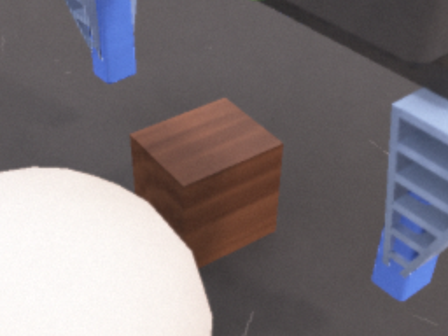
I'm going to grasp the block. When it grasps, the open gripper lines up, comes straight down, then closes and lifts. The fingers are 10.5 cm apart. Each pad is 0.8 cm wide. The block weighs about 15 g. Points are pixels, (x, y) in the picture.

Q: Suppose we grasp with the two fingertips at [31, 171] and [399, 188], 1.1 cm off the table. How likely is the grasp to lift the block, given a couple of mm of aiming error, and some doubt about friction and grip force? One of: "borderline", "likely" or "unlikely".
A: borderline
